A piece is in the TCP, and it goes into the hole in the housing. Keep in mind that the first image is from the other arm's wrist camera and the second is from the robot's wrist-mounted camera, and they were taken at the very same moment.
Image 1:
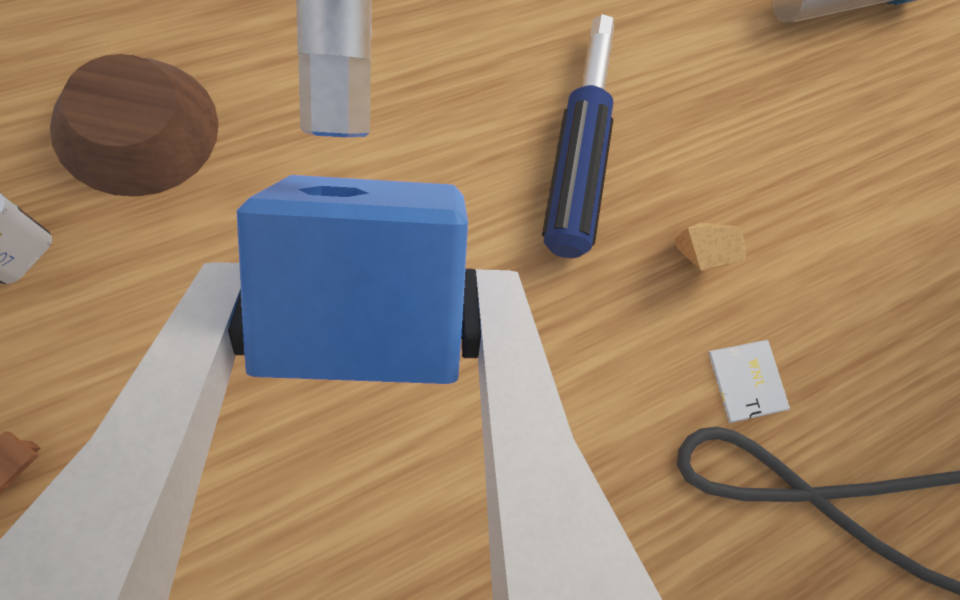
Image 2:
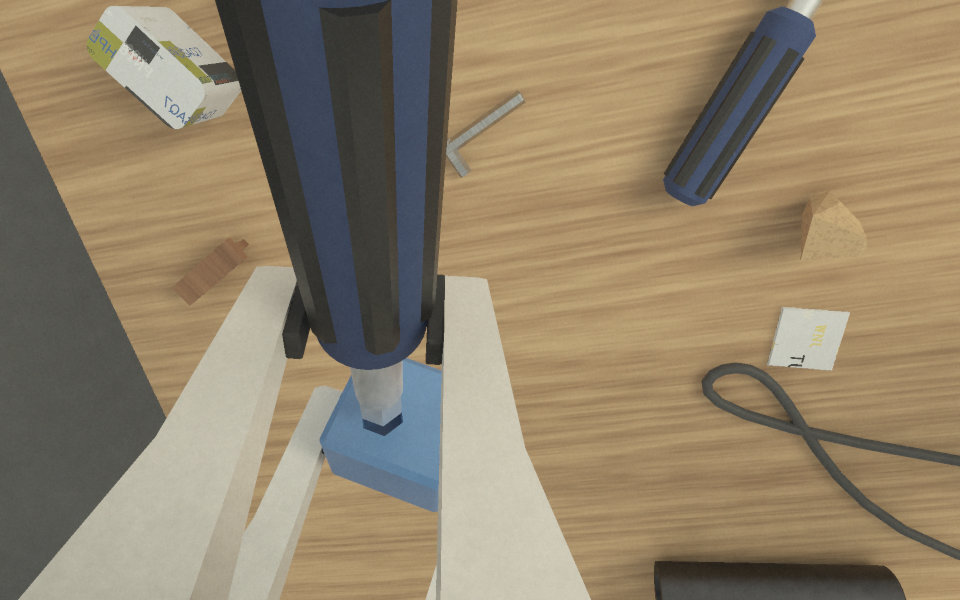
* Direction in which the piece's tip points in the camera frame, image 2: [-0.10, 0.50, 0.86]
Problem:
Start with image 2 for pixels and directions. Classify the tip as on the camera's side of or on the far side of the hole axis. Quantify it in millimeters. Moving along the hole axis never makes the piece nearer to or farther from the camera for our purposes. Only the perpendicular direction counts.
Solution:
Camera's side, 0.9 mm
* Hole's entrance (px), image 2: (382, 414)
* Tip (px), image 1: (335, 134)
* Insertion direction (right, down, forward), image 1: [-0.07, 0.95, 0.31]
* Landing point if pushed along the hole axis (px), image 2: (382, 418)
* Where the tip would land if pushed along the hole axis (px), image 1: (335, 192)
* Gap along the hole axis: 7.9 mm
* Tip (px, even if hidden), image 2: (380, 405)
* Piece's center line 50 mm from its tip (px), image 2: (367, 281)
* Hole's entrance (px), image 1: (333, 191)
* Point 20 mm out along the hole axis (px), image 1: (332, 39)
